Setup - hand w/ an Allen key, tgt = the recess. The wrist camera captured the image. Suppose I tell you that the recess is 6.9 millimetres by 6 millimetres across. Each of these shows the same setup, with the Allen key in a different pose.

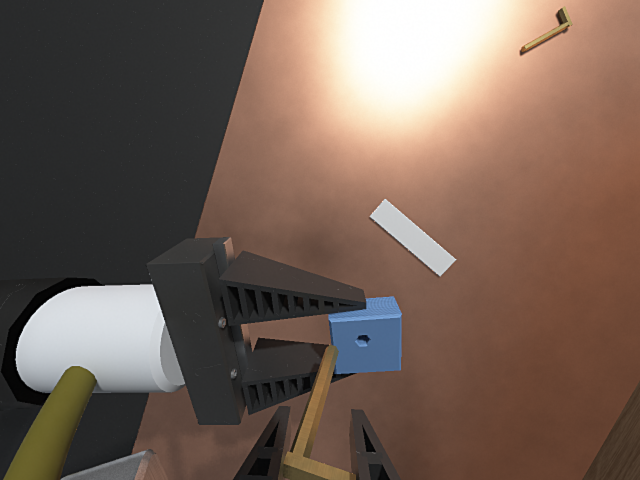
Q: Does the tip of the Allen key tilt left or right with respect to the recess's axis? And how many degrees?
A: right, 13°
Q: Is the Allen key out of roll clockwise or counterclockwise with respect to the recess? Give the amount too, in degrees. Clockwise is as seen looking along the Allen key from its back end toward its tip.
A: clockwise, 7°

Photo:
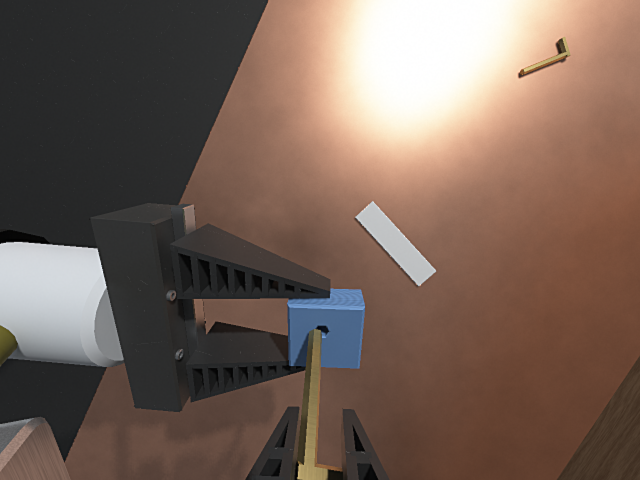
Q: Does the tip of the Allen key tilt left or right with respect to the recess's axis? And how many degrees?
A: 0°
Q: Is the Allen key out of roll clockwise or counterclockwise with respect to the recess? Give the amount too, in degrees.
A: clockwise, 18°

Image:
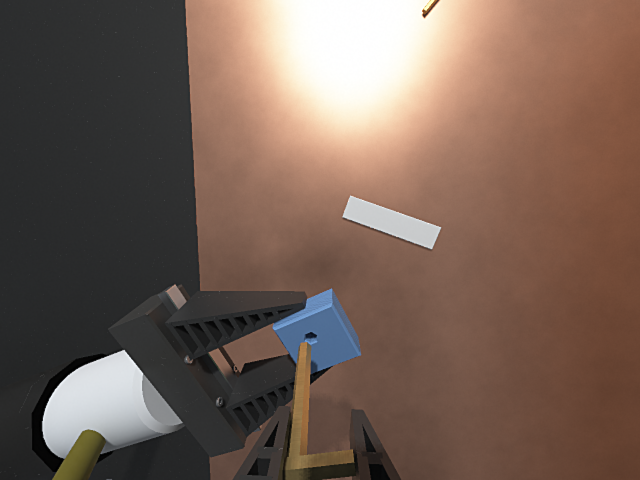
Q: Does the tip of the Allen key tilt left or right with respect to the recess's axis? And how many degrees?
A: left, 2°
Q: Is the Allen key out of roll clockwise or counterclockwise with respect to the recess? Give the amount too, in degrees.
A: clockwise, 17°

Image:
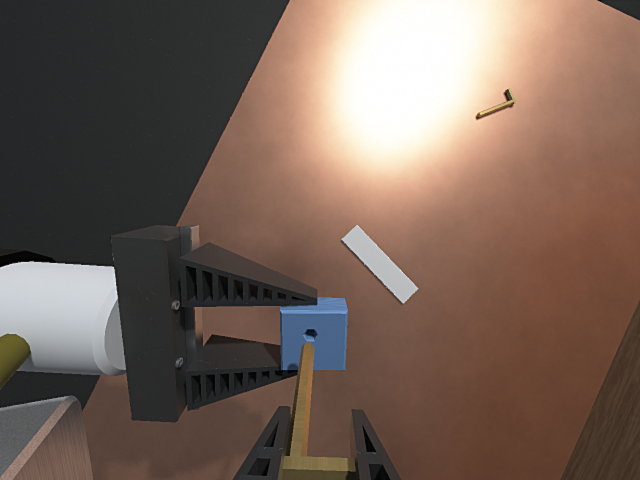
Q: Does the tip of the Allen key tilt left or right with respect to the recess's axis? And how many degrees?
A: right, 2°
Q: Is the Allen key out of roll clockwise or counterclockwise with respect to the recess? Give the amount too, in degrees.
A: counterclockwise, 1°

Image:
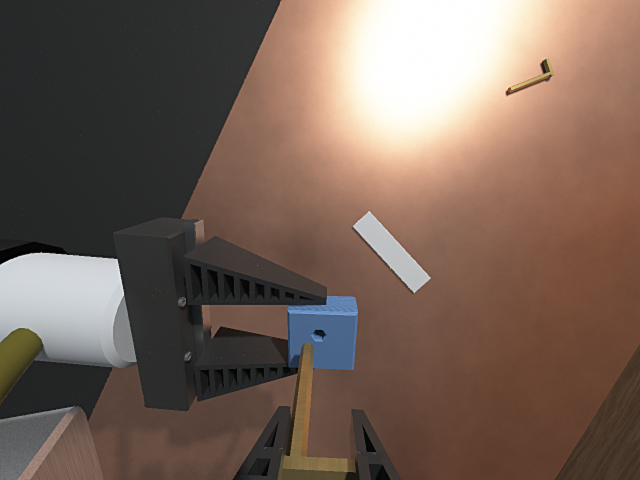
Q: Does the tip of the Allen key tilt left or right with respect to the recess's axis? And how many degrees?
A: 0°
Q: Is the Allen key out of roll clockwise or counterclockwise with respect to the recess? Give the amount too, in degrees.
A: 0°

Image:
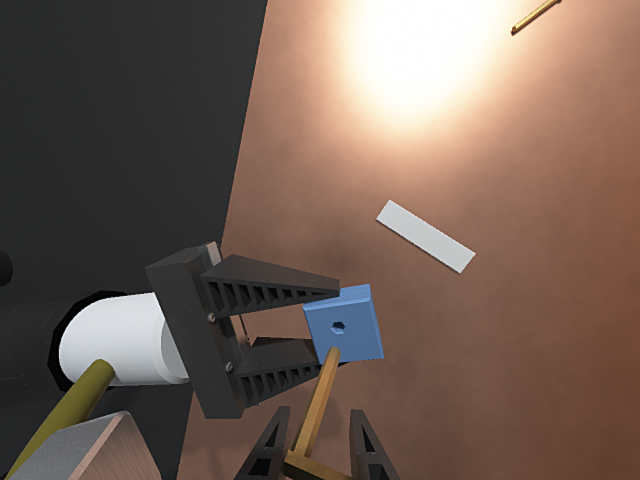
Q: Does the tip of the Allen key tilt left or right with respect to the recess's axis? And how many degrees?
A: right, 8°
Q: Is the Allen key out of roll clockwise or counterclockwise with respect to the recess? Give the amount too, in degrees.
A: clockwise, 21°
